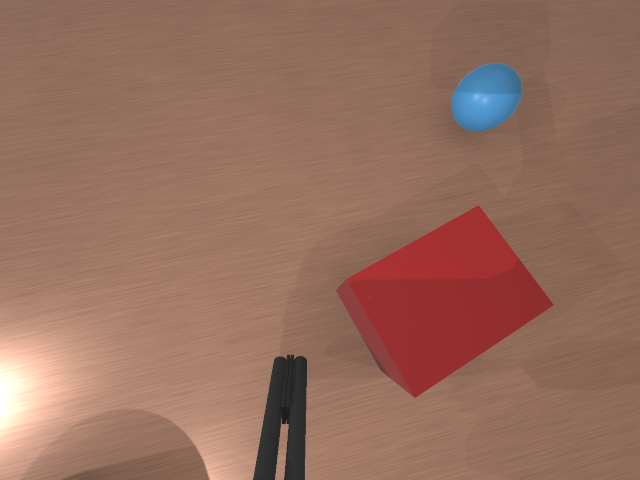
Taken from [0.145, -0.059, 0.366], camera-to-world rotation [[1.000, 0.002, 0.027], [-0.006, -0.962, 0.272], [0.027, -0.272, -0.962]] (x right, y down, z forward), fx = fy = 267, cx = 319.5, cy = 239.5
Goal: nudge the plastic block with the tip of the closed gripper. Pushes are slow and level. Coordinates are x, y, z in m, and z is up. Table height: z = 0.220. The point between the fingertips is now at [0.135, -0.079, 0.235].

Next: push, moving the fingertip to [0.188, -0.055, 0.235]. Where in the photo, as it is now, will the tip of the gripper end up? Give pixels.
[402, 306]

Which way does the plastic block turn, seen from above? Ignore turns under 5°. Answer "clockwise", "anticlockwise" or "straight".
straight
